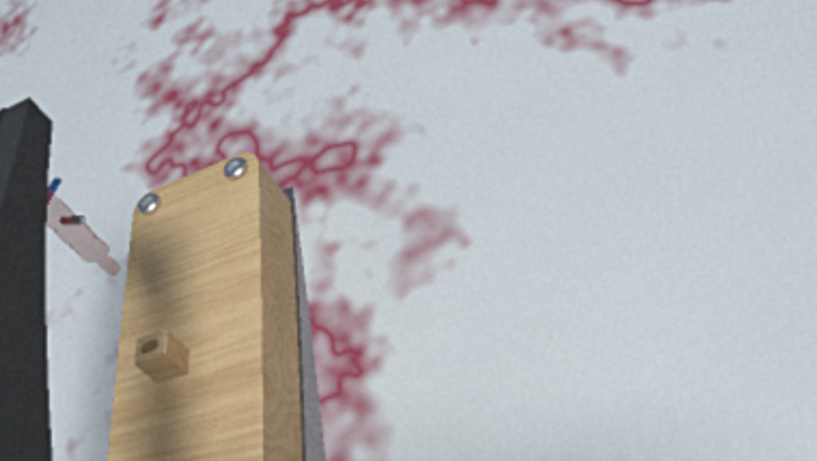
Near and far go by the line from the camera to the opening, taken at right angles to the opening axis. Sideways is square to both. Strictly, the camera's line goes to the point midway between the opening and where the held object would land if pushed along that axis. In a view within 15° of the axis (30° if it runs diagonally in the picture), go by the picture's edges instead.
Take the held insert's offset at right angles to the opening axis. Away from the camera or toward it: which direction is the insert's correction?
Toward the camera.
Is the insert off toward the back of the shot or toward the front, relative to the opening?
Toward the back
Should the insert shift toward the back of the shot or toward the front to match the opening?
Toward the front
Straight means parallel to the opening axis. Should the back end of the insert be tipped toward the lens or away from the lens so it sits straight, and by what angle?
Toward the lens, 3°
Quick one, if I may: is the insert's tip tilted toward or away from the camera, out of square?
Toward
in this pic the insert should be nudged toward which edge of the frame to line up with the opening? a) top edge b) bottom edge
b
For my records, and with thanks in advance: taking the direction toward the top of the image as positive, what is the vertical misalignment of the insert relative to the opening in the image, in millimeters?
+6 mm
